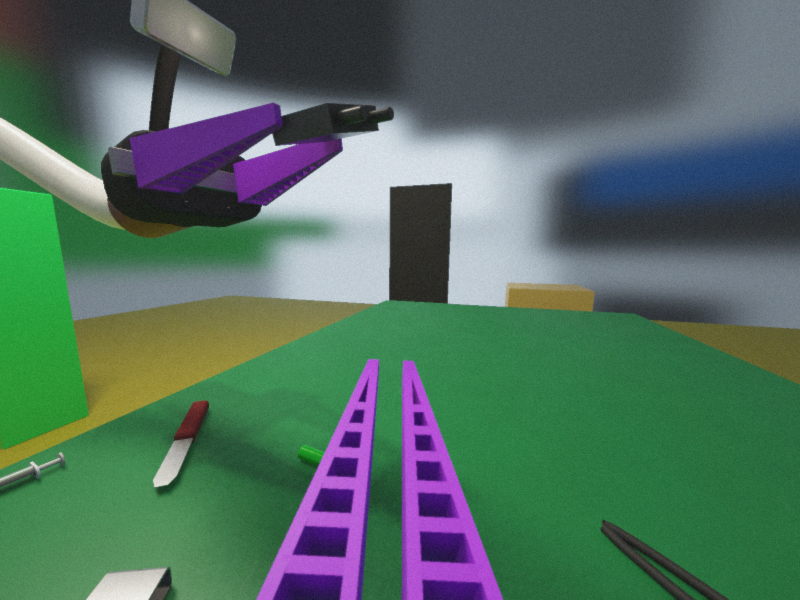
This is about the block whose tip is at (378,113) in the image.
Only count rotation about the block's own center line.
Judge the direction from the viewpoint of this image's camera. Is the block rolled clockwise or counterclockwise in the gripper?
Counterclockwise
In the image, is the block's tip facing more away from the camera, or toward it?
Toward
